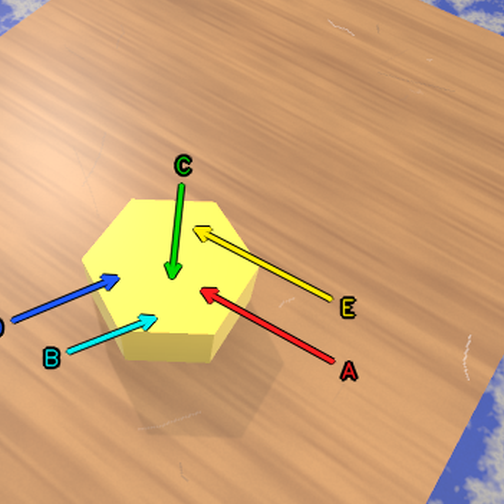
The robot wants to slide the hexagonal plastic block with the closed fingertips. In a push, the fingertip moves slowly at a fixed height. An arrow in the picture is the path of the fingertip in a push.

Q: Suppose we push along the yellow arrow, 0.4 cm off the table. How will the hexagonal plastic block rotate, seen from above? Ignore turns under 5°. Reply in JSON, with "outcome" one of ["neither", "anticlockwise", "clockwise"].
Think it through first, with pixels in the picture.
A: The push goes from (330, 298) to (196, 229).
In the picture, it goes mostly left.
The center of mass is at (170, 280). Projected to the push's height, it's at (170, 291).
The push's line passes above the center of mass.
Pushing left, above the center of mass, turns it counterclockwise.
Answer: {"outcome": "anticlockwise"}
